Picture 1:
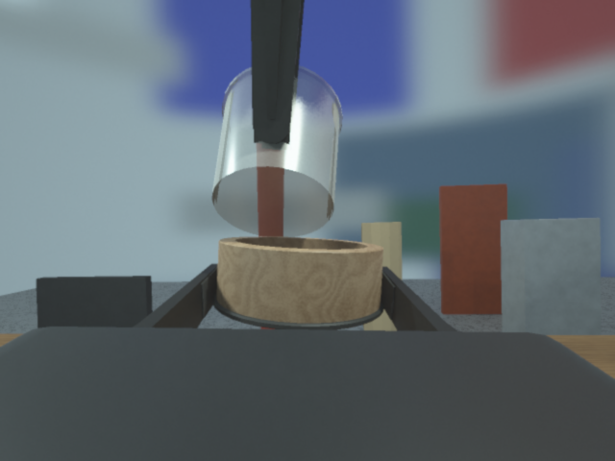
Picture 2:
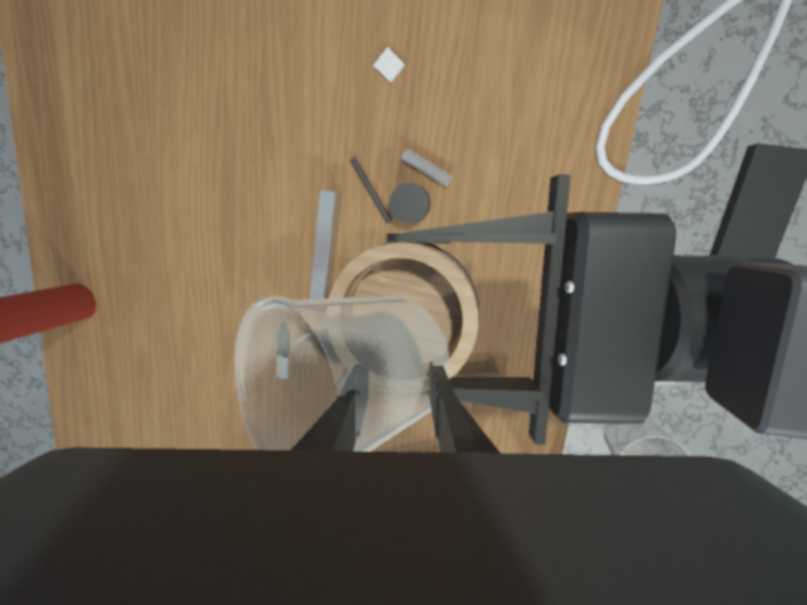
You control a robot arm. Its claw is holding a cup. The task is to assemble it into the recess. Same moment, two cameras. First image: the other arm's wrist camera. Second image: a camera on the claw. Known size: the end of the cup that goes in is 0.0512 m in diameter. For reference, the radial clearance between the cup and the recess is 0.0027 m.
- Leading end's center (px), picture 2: (399, 356)
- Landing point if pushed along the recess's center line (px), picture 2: (404, 347)
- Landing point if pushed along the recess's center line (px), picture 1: (272, 241)

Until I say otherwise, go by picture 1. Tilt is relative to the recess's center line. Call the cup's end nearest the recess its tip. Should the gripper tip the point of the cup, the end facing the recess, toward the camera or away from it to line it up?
Away from it

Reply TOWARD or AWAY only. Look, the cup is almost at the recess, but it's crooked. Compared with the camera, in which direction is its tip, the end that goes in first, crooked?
TOWARD
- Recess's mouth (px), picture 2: (400, 320)
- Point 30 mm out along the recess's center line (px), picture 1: (304, 173)

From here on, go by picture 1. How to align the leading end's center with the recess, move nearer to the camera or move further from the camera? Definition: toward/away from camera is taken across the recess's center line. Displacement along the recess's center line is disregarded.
Further

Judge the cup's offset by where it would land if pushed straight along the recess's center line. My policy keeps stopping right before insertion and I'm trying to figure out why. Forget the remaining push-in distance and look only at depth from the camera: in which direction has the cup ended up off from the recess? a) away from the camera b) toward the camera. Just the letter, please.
b
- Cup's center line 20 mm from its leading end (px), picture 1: (277, 172)
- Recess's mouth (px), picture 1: (301, 242)
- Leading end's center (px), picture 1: (273, 208)
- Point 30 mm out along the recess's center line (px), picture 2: (387, 336)

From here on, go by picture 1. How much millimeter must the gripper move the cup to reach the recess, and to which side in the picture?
12.6 mm to the right

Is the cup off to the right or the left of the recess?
It's off to the left.
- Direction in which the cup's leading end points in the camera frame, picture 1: [-0.03, 0.86, -0.52]
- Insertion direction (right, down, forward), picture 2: [0.15, -0.15, 0.98]
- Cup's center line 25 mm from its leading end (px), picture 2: (354, 370)
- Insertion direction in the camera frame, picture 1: [-0.05, 1.00, 0.04]

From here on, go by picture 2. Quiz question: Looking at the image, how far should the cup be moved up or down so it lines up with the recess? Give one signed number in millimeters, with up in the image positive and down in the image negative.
+12.5 mm

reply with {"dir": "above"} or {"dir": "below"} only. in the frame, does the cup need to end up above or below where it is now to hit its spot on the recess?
{"dir": "above"}
